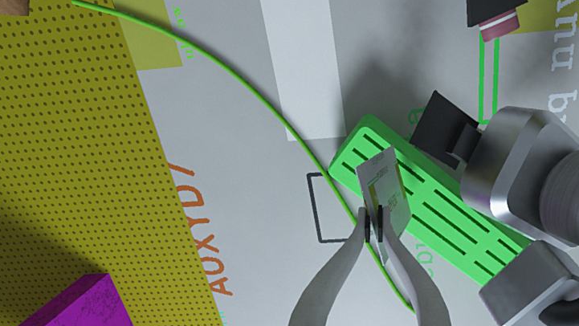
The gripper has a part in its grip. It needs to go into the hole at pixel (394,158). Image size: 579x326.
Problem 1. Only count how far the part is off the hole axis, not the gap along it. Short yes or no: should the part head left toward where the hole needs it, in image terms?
Yes

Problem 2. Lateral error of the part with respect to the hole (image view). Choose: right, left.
Right

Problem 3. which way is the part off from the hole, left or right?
right

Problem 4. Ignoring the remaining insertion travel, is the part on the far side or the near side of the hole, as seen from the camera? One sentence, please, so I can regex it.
It is on the far side.

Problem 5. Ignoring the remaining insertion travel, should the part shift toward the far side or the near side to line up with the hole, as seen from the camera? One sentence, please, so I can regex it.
It should shift toward the near side.

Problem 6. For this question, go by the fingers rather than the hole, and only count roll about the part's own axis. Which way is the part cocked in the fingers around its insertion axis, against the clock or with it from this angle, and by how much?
Against the clock, 14°

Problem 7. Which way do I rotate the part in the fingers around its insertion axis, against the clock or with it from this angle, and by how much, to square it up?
With the clock, 14°

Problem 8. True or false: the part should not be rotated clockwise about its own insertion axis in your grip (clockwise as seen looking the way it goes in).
False

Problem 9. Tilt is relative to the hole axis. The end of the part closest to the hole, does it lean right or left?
It leans right.

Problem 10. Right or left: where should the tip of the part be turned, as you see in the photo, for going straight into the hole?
left

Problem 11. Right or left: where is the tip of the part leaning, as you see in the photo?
right

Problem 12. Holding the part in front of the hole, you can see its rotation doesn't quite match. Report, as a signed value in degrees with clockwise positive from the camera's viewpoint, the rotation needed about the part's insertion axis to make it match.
-35 degrees

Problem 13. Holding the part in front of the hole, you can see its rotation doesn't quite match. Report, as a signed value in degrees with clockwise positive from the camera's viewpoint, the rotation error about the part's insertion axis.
+35 degrees

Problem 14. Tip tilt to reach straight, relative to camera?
7° toward the camera.
